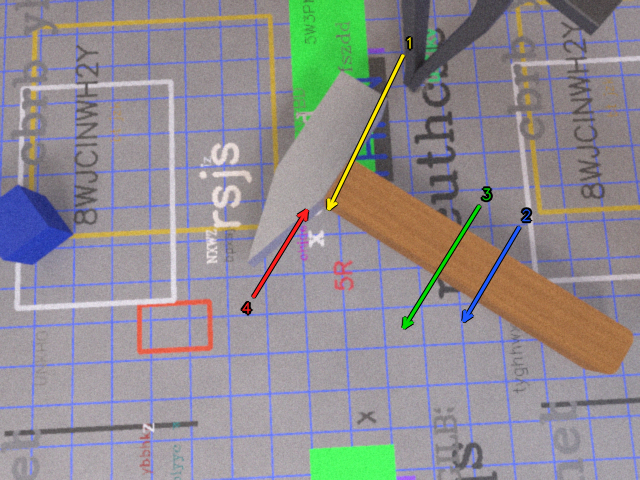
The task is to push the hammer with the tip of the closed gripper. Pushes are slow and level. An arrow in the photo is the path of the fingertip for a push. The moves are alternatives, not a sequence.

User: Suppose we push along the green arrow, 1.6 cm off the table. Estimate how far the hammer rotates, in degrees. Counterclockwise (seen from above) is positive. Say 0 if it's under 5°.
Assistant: -39

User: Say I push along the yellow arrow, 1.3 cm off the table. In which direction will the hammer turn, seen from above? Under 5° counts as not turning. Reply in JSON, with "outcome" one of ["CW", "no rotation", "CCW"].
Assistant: {"outcome": "CW"}
